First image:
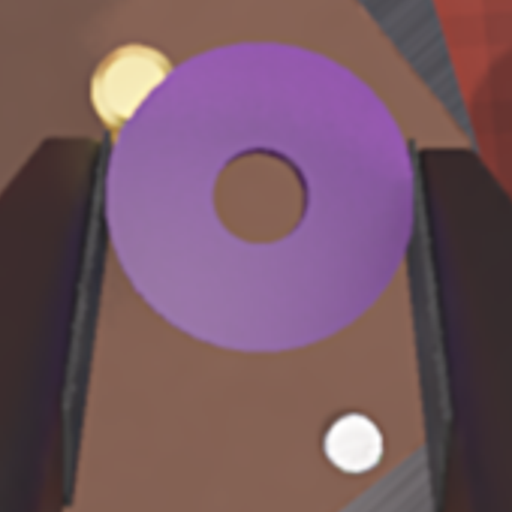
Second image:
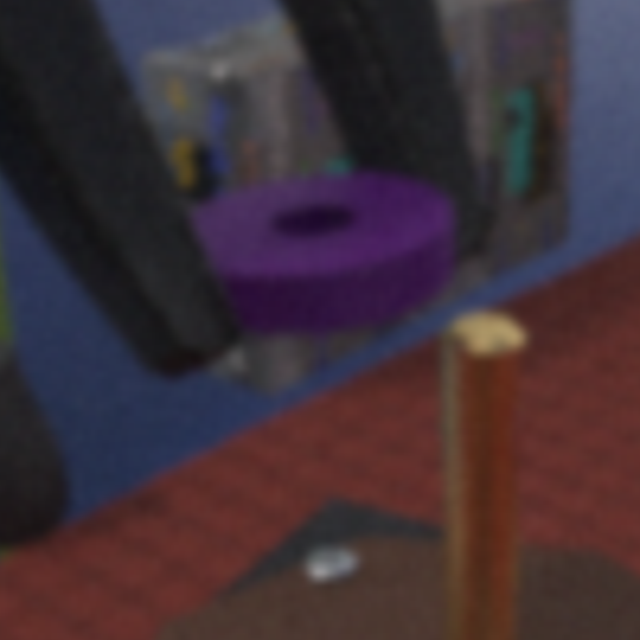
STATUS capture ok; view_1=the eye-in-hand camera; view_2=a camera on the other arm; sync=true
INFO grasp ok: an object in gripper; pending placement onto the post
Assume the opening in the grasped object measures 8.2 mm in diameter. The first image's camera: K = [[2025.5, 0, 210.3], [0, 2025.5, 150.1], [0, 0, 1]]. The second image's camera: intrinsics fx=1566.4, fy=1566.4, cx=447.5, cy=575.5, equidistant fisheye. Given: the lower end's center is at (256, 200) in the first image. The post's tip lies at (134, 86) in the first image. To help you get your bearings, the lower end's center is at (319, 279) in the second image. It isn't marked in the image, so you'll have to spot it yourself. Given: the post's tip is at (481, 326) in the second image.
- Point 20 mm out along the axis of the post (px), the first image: (122, 49)
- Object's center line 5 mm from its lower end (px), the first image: (259, 197)
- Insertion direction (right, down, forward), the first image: [0.01, 0.12, 0.99]
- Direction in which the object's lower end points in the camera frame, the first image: [-0.03, 0.09, 1.00]
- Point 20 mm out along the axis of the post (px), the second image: (481, 130)
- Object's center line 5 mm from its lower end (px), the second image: (314, 230)
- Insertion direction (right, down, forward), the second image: [0.01, 0.83, 0.55]
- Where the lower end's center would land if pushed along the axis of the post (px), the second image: (321, 329)
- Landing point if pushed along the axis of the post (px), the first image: (255, 206)

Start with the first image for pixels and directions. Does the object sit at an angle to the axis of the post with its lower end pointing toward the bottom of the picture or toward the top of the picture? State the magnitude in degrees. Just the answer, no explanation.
2 degrees up

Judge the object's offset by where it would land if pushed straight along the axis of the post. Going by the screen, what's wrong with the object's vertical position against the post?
It's low

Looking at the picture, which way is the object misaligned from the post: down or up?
Down
